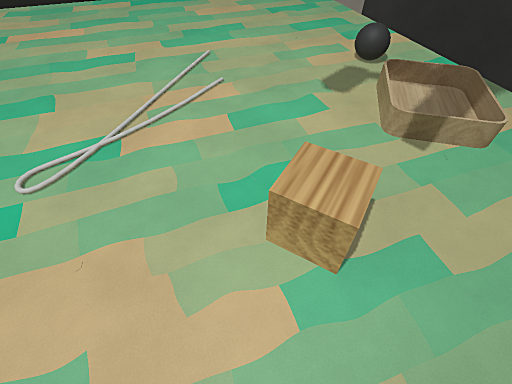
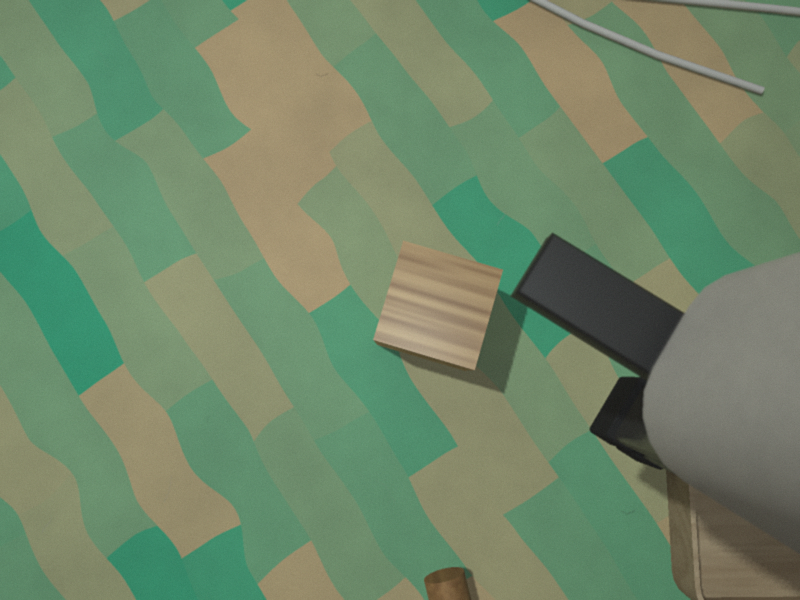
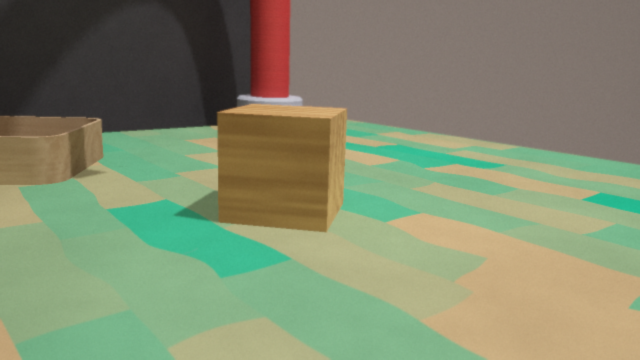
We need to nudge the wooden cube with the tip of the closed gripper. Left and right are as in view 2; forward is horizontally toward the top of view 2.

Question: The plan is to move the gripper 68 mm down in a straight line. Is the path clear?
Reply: Yes.
